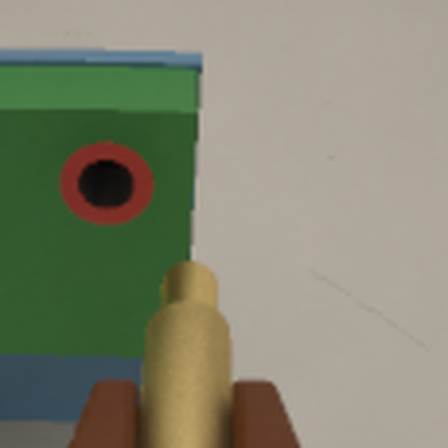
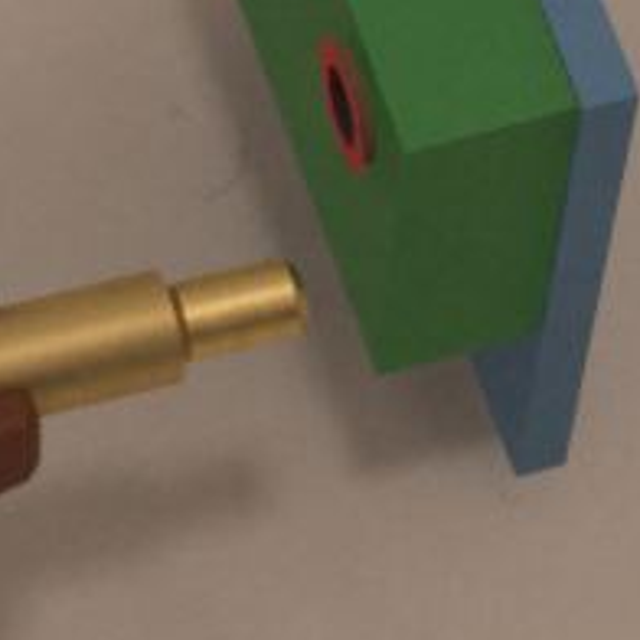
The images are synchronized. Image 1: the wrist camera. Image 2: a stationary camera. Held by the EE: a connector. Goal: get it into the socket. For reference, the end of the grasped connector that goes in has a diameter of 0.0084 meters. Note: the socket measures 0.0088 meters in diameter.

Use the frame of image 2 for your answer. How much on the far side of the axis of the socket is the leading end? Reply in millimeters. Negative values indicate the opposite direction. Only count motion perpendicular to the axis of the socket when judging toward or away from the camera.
+4.2

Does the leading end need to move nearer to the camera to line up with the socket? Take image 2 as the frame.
yes

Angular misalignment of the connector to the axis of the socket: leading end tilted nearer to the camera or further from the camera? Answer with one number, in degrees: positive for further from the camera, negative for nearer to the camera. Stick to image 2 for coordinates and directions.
-1
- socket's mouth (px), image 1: [106, 184]
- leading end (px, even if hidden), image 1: [190, 279]
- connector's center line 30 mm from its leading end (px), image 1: [185, 410]
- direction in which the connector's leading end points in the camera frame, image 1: [0.02, -0.68, 0.73]
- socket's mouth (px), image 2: [341, 106]
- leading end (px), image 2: [300, 293]
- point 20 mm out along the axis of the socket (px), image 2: [152, 156]
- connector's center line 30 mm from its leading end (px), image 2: [17, 363]
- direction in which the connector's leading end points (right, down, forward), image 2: [0.97, -0.24, 0.07]
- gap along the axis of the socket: 8.1 mm
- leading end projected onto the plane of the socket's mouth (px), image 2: [376, 273]
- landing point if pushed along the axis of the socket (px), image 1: [190, 251]

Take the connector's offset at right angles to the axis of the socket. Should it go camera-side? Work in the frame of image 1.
Yes.

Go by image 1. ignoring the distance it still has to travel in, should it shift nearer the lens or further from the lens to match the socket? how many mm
nearer the lens, 11.3 mm

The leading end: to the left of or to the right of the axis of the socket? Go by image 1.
right

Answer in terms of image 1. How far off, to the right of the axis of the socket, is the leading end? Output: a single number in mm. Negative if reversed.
+13.7
